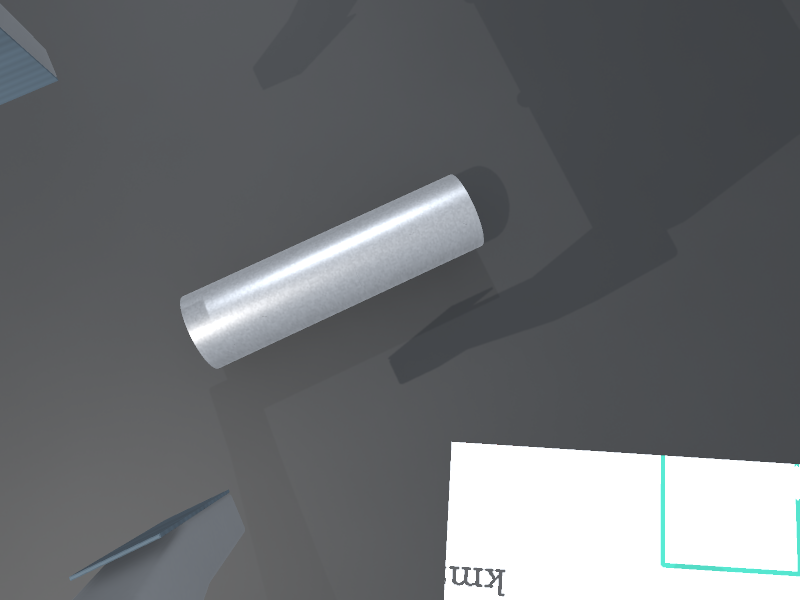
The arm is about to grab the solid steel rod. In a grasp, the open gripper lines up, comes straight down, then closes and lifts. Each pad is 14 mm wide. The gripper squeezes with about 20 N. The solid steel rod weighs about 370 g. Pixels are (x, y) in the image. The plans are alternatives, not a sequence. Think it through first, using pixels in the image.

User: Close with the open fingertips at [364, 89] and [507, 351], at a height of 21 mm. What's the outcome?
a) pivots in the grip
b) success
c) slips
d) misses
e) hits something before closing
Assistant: Way in: clear.
The fingers overlap it by 4 mm from their tips.
They meet a corner or a slope.
That's too steep for friction to hold.
Answer: c

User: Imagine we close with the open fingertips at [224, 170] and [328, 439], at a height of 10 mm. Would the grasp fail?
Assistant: Way in: clear.
The fingers overlap it by 15 mm from their tips.
Width at the pads: 25 mm
Once gripped, the pads press on it head-on.
Weight: about 370 g
Center of mass: [335, 270], 22 mm horizontally from the middle of where it's gripped
The pads can hold that.
Answer: No

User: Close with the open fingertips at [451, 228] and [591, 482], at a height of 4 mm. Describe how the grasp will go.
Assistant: Way in: a finger hits the solid steel rod at [436, 214].
Answer: A finger hits the solid steel rod on the way in.

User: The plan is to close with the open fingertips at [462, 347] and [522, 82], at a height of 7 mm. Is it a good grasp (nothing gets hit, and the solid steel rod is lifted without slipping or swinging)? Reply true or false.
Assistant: Way in: clear.
The fingers overlap it by 17 mm from their tips.
They only catch its edge, so the first finger pushes it aside.
Answer: false
